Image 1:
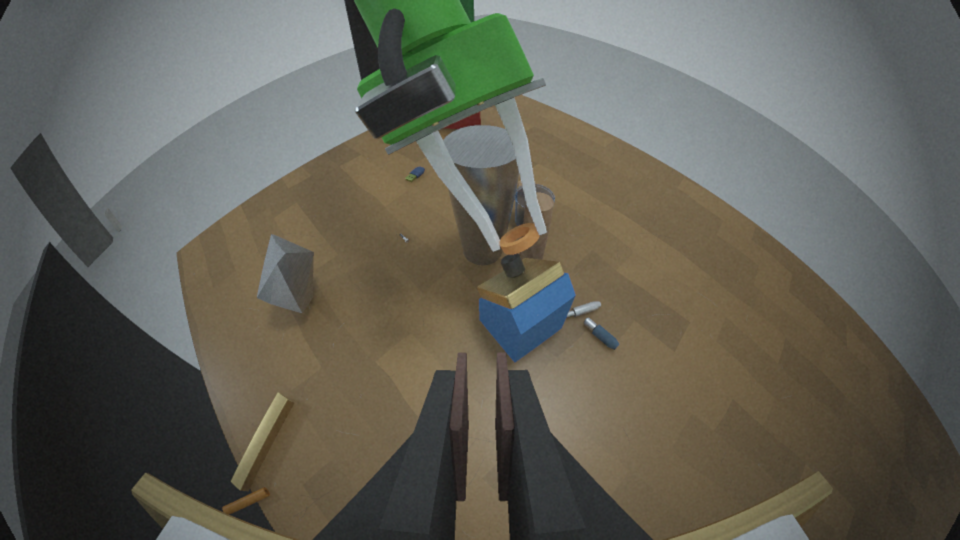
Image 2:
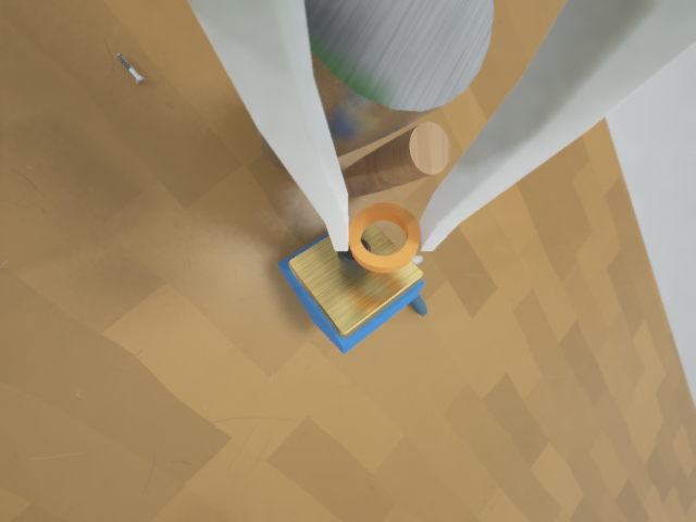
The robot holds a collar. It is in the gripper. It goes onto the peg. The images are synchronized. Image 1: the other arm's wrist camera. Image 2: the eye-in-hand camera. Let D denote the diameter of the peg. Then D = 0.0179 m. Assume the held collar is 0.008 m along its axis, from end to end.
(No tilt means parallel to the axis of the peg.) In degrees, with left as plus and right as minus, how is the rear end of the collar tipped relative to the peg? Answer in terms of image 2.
+4°
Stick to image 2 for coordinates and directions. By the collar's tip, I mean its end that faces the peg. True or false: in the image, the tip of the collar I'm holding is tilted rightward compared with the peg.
True
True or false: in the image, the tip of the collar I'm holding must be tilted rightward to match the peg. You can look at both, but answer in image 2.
False
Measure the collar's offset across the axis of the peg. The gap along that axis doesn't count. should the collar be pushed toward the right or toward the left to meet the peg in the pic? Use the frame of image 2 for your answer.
toward the left
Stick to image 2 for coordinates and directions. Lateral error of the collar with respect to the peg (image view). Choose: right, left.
Right
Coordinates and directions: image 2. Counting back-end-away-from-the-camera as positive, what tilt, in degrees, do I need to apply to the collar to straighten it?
10 degrees
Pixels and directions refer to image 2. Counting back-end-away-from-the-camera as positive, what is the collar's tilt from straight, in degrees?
-10 degrees
